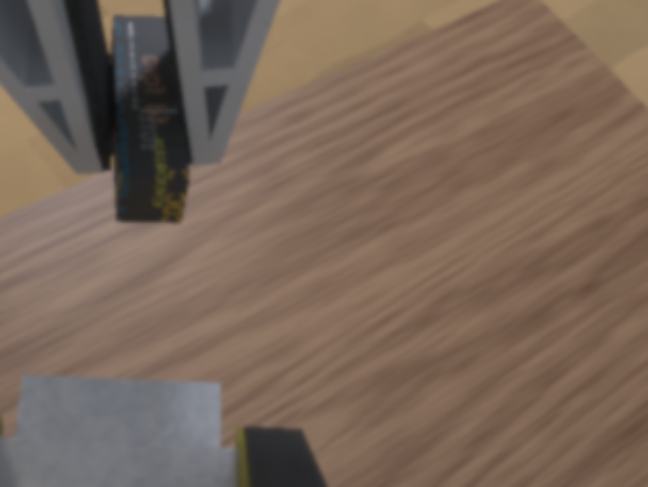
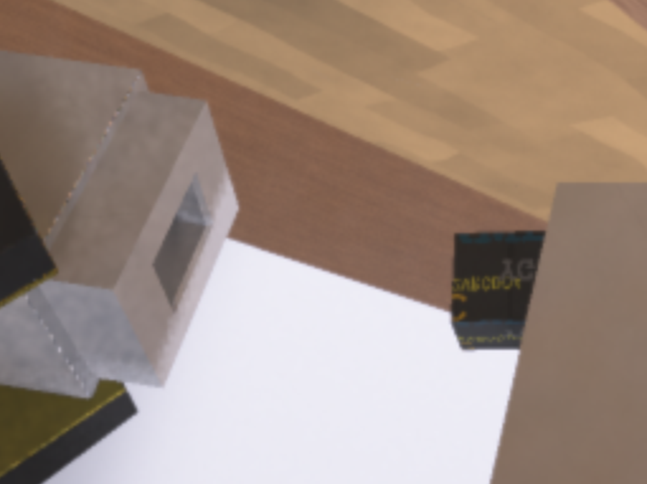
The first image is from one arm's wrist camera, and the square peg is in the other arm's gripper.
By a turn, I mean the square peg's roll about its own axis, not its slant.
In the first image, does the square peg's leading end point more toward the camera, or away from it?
Toward
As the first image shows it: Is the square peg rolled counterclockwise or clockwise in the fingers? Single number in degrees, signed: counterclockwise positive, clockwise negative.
-12
